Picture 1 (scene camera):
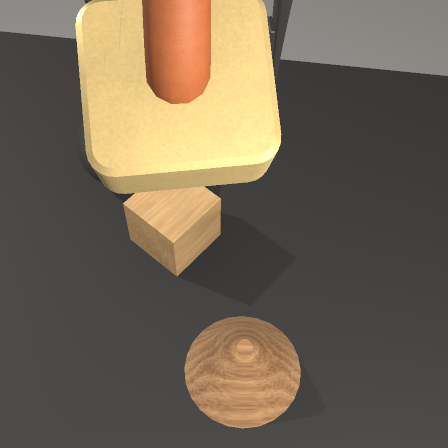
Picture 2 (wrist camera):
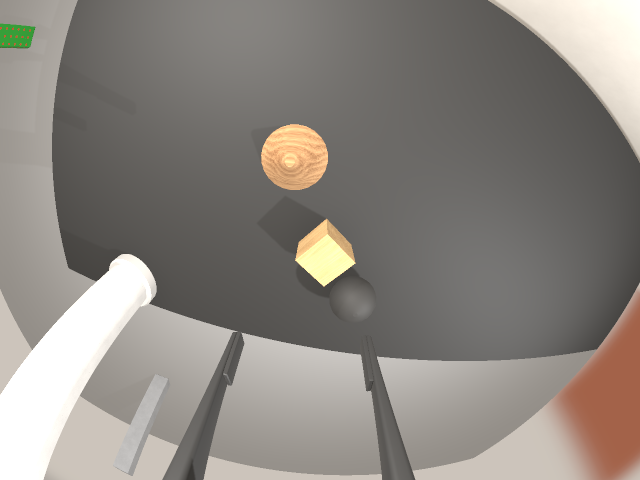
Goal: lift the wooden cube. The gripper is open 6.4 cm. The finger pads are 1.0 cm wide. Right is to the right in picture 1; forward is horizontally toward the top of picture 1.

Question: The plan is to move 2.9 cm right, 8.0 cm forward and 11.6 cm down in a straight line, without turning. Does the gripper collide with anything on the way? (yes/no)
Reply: no
